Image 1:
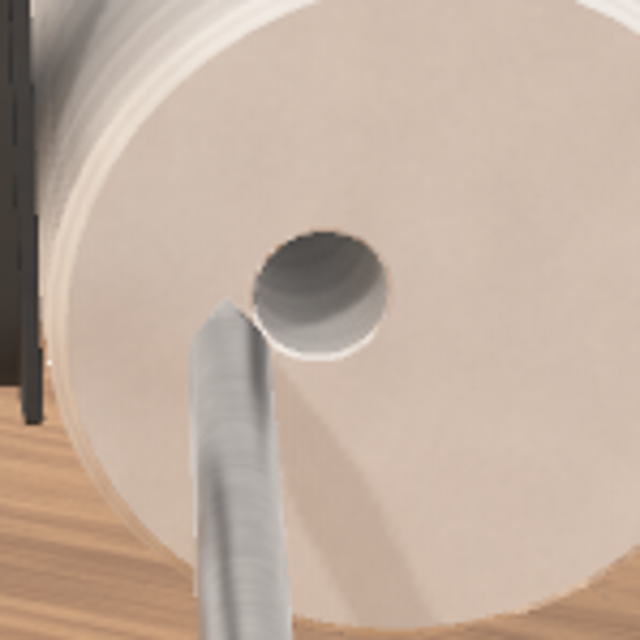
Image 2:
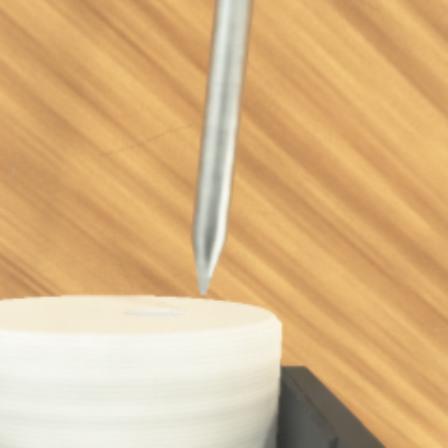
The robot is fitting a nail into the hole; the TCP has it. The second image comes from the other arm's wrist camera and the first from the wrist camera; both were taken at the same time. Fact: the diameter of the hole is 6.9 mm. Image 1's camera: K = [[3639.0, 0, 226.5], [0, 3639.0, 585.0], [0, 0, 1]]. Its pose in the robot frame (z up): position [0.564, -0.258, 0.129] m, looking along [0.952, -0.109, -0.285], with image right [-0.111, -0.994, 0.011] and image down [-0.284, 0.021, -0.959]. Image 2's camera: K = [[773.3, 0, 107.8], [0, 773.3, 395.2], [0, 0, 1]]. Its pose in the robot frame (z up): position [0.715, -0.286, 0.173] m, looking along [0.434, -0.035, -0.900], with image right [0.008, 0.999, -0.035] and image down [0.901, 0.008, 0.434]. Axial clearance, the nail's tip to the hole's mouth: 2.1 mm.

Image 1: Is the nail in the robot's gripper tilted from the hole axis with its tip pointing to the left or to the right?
Right
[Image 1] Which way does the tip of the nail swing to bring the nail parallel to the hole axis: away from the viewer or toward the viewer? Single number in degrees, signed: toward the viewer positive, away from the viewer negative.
1.3
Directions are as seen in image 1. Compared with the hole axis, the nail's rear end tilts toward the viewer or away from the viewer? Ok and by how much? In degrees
Toward, 1.3°
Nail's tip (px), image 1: (226,303)
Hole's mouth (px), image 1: (321,296)
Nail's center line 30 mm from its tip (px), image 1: (243,598)
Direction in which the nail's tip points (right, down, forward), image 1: [-0.02, -0.49, 0.87]
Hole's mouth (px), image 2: (155,312)
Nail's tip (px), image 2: (202,294)
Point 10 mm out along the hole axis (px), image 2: (156,220)
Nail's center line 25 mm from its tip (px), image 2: (229,50)
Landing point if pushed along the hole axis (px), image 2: (202,313)
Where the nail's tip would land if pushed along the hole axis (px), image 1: (221,286)
